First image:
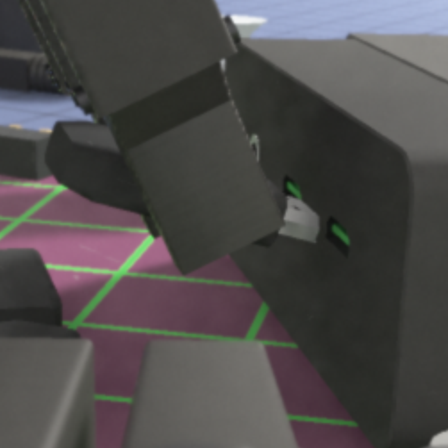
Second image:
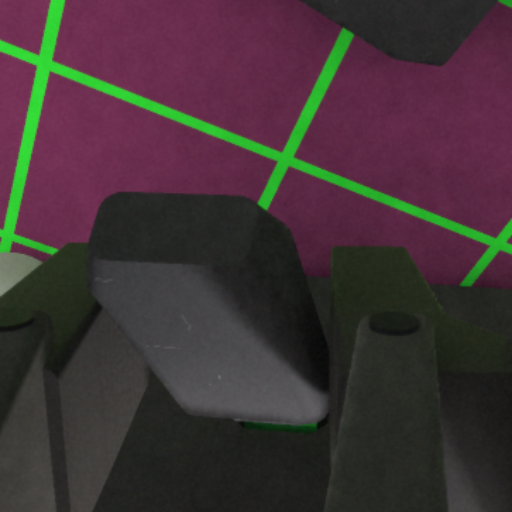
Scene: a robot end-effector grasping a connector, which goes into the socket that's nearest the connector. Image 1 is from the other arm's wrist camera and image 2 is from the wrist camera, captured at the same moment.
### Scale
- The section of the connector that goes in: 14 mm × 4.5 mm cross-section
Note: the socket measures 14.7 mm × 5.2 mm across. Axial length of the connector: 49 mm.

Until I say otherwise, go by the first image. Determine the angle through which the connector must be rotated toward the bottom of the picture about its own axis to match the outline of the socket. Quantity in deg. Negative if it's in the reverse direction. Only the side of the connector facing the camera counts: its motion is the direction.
-3

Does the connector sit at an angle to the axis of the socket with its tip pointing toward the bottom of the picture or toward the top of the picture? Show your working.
Tip at [306, 219]
30 mm back along its center line: [160, 179]
If it were straight, that would be at [149, 222]
The difference has a component of 41.9 px toward the top of the picture
At about 5.55 px/mm, that's 41.9 / 5.55 = 7.5 mm
Its back end leans asin(7.5 / 30) = 14° that way, so its tip points toward the bottom of the picture
=> down

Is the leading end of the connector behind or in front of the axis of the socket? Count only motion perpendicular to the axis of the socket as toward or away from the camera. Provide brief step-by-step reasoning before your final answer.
The first image: tip at [306, 219], socket at [337, 235]
The second image: tip at [270, 408], socket at [280, 417]
Let g be the gap along the axis, d the offset away from the first image's camera, and s the offset downward in the first image
s ≈ -3.2 mm
In the first image it looks 5.9 mm out along the axis: 0.95 g + 0.3 d = 5.9
In the second image it looks -1.3 mm across the axis (right is positive): 1.0 d - 0.09 s = -1.3
Solving: g = 6.7 mm, d = -1.6 mm
=> in front

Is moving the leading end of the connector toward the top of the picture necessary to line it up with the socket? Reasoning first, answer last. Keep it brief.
Tip at [306, 219], socket at [337, 235]
Gap along the axis ≈ 6.7 mm
Pushed straight in, it lands at [339, 218]
Its miss has a component of 16.6 px toward the top of the picture
Scale that way ≈ 5.25 px/mm
Offset = 16.6 / 5.25 = 3.2 mm
=> no

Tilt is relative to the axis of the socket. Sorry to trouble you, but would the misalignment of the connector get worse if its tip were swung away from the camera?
Yes

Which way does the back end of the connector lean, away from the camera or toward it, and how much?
Toward the camera, 10 degrees.
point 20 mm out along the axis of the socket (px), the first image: [236, 237]
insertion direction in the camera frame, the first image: [0.97, -0.05, 0.26]
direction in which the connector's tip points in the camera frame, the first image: [0.88, 0.18, 0.44]
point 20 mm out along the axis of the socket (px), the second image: [273, 329]
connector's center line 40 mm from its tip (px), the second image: [198, 275]
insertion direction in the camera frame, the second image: [-0.01, 0.72, 0.69]
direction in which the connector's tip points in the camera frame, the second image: [0.12, 0.49, 0.86]
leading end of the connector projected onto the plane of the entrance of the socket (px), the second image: [272, 435]

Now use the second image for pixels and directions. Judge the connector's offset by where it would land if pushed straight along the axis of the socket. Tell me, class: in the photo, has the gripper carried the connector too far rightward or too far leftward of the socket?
It has carried it too far leftward.

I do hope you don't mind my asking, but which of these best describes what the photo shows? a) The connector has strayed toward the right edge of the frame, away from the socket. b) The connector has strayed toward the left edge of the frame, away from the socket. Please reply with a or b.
b

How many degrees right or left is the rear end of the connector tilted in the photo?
9° left.
